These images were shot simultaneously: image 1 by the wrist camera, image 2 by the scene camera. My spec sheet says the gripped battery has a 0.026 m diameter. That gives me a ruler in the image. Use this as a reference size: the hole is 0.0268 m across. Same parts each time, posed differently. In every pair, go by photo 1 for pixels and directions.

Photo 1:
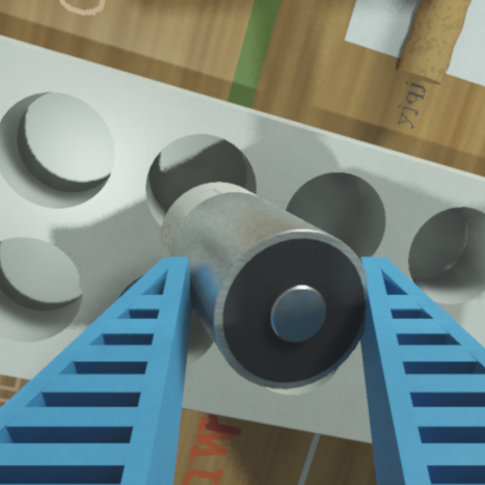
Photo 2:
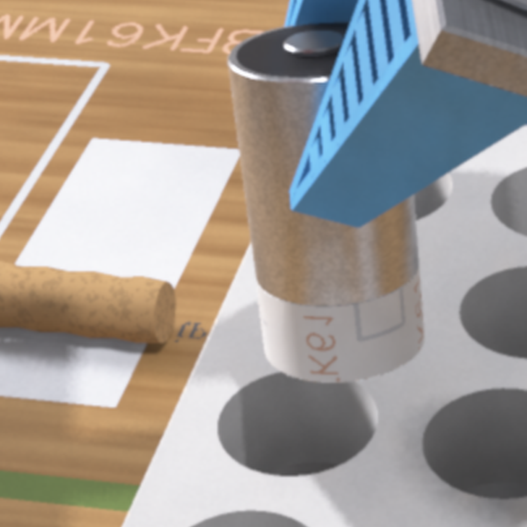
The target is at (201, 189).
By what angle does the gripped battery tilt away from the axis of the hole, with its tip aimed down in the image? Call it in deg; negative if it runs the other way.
0

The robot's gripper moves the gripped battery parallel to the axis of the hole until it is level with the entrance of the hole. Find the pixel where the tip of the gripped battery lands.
(212, 225)

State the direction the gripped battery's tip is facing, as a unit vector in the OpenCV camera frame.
[-0.33, -0.23, 0.92]

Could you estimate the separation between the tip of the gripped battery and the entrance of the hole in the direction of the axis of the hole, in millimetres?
13.5 mm

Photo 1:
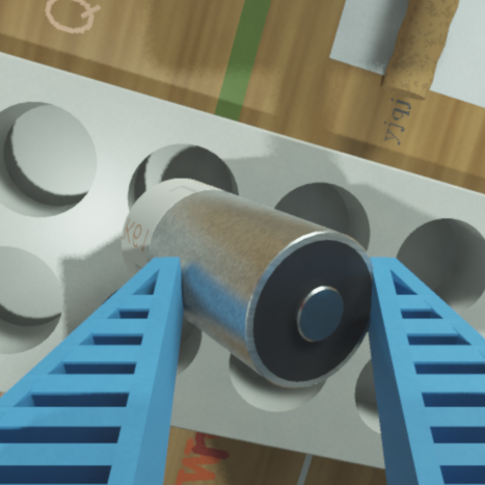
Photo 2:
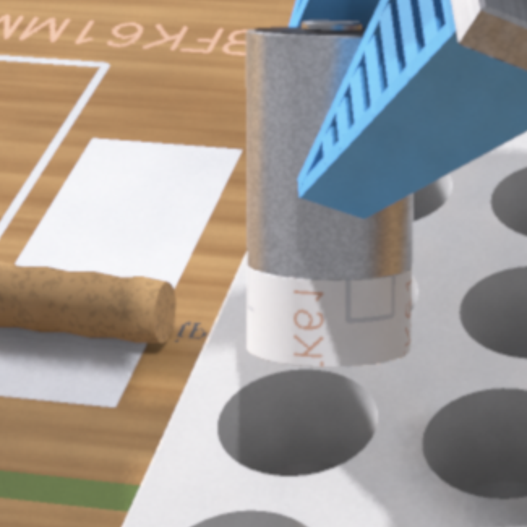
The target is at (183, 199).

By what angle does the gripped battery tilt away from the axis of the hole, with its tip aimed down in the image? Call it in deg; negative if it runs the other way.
-6

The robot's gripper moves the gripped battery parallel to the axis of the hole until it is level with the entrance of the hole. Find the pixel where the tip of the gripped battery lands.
(177, 225)

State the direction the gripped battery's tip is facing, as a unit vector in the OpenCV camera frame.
[-0.56, -0.24, 0.79]

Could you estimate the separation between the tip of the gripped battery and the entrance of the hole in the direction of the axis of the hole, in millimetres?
15.9 mm

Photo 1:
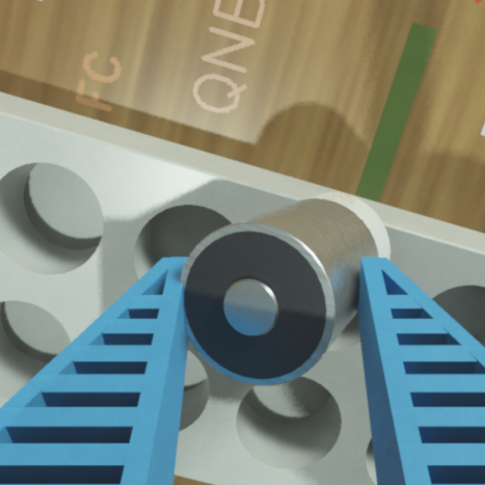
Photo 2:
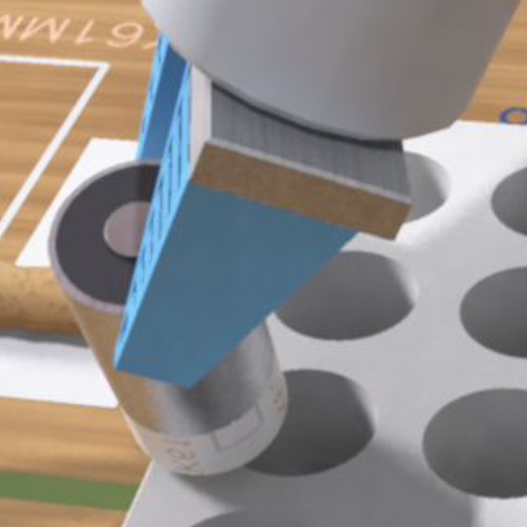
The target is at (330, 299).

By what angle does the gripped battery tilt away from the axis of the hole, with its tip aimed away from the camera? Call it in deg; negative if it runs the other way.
10

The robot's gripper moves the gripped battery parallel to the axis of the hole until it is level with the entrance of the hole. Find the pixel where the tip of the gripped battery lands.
(330, 243)

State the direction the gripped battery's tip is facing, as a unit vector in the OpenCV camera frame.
[0.34, -0.17, 0.93]

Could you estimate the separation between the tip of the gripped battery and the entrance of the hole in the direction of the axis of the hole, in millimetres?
5.5 mm

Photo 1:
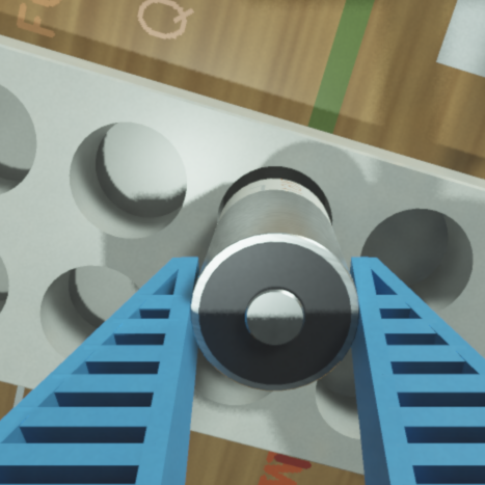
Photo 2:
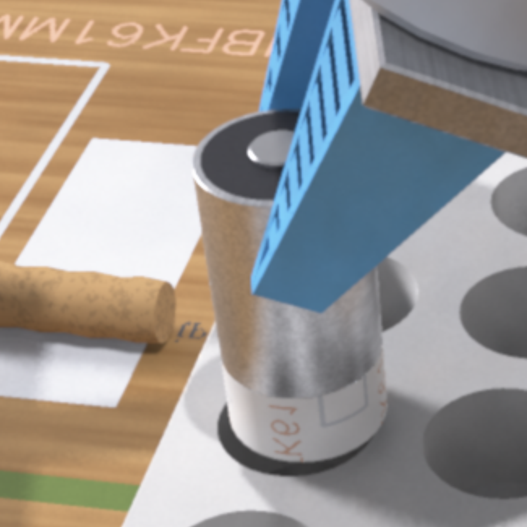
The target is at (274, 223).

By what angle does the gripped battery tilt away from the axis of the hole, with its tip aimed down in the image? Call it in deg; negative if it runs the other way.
0

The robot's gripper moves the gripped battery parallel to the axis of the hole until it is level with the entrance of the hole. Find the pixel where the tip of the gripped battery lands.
(274, 232)

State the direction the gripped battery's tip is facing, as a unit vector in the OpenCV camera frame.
[0.00, -0.26, 0.97]

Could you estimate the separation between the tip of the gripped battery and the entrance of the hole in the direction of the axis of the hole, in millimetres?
2.4 mm
